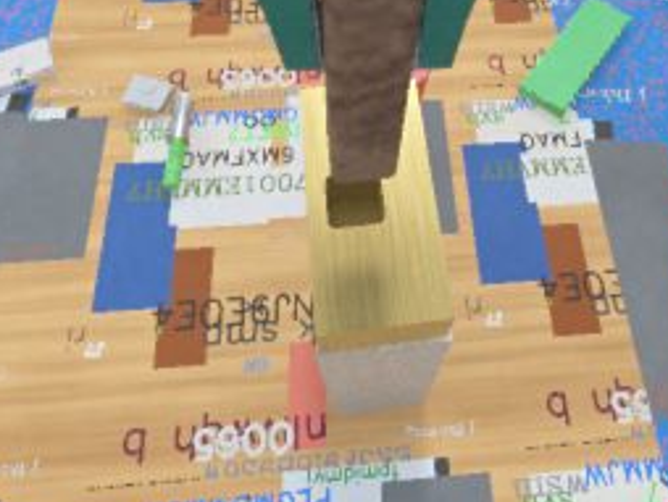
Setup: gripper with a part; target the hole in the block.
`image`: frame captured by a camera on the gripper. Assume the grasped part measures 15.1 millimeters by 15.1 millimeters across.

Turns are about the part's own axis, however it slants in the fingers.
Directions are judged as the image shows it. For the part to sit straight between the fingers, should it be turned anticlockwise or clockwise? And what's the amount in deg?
Clockwise, 6°
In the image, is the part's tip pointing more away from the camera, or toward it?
Away
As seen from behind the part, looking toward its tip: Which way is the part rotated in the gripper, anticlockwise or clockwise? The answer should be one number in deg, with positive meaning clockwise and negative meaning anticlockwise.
-6
